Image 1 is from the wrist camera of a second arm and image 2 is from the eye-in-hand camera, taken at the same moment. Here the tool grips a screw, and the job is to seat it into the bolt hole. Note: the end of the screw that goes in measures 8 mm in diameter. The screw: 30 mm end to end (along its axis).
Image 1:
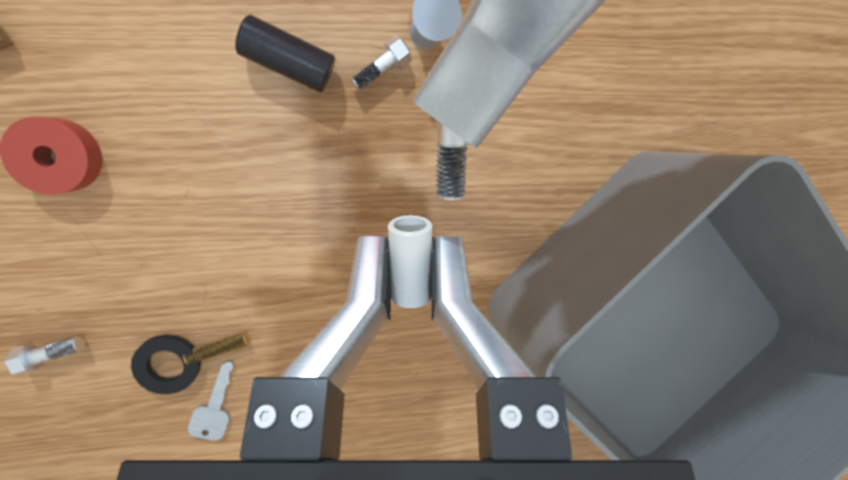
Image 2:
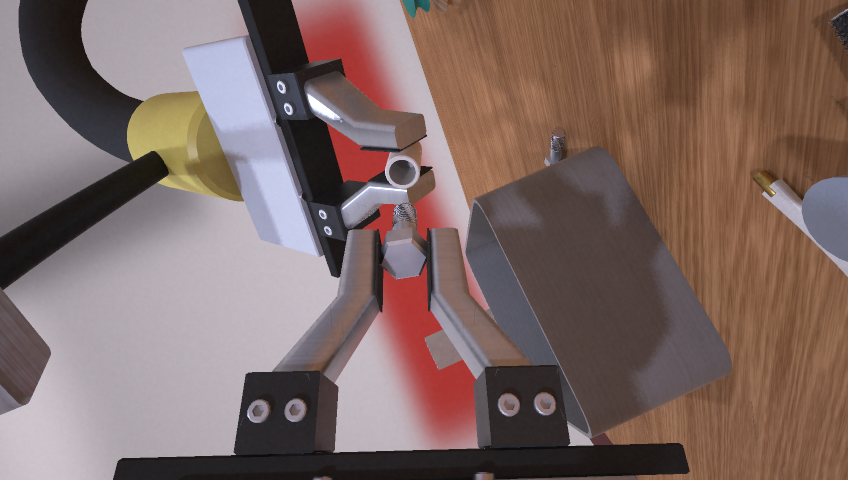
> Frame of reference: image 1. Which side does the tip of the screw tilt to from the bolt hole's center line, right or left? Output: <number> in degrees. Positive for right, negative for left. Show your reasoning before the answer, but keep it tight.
Tip at [450, 195]
10 mm back along its center line: [451, 157]
If it were straight, that would be at [451, 158]
The difference has a component of 0.3 px right
At about 3.95 px/mm, that's 0.3 / 3.95 = 0.1 mm
Its tail end leans asin(0.1 / 10) = 1° that way, so its tip points left
So: -1

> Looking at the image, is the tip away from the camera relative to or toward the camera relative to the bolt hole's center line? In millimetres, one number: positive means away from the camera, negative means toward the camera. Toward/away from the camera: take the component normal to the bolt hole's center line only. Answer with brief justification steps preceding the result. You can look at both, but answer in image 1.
Image 1: tip at [450, 195], bolt hole at [410, 224]
Image 2: tip at [405, 212], bolt hole at [402, 172]
Let g be the gap along the axis, d the offset away from image 1's camera, and s the offset to the right in image 1
s ≈ 10.8 mm
In image 1 it looks 7.5 mm out along the axis: 0.9 g + 0.44 d - 0.02 s = 7.5
In image 2 it looks 3.5 mm across the axis (right is positive): 0.93 d + 0.36 s = 3.5
Solving: g = 8.8 mm, d = -0.4 mm
So: -0.4

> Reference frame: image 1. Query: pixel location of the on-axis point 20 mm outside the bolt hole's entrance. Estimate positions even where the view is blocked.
[408, 153]

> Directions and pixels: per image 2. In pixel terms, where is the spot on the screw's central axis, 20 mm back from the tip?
[404, 241]

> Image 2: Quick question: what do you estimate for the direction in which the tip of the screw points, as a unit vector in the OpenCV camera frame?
[-0.02, -0.50, 0.87]

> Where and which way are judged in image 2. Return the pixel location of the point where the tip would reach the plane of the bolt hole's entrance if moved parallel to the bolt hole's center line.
[406, 201]

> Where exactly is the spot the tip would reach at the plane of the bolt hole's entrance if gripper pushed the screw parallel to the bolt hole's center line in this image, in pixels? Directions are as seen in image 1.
[449, 225]

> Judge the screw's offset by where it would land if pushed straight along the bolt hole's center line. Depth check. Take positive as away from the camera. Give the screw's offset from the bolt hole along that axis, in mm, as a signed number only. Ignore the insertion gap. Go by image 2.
+10.3

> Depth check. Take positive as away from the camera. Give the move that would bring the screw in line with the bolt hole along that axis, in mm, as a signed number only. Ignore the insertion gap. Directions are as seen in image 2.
-10.3
